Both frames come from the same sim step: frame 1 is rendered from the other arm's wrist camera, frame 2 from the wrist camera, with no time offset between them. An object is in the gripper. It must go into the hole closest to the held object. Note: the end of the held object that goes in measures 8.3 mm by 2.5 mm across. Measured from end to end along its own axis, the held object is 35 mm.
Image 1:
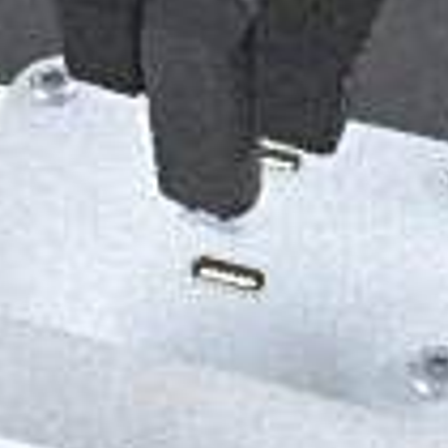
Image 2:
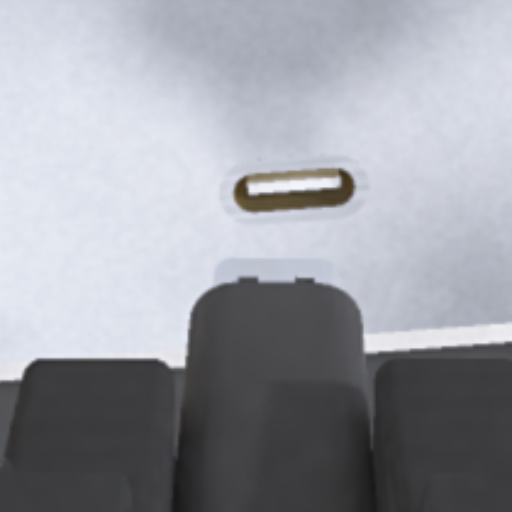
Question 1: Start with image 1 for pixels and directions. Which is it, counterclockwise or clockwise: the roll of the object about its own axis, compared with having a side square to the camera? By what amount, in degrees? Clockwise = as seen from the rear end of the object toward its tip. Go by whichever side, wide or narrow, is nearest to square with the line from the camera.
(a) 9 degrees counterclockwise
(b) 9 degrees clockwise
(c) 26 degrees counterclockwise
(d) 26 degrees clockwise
d
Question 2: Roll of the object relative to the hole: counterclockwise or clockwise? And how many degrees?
5 degrees clockwise
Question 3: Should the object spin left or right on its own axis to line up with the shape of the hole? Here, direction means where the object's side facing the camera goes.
Right
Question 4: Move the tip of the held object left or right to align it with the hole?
Right
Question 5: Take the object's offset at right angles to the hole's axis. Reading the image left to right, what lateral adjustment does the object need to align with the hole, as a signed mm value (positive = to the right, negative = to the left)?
+1.6 mm
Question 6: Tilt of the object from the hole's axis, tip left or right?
Right
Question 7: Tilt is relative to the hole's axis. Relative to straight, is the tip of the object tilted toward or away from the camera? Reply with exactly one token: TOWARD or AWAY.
AWAY
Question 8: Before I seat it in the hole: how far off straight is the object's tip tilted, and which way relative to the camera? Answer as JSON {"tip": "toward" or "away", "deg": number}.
{"tip": "away", "deg": 2}
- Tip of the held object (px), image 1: [212, 220]
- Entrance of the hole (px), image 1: [227, 273]
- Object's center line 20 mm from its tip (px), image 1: [204, 111]
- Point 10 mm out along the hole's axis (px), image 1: [227, 225]
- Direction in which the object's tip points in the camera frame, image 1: [-0.02, 0.65, 0.76]
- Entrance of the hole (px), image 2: [294, 190]
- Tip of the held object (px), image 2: [276, 273]
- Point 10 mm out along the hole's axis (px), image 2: [296, 250]
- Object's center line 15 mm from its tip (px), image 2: [275, 399]
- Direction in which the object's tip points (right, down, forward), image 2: [0.00, -0.27, 0.96]
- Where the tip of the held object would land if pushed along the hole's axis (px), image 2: [275, 201]
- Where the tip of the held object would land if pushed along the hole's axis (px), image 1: [213, 276]
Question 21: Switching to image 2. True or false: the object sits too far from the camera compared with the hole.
True
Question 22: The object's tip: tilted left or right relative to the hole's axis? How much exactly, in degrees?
1 degree right
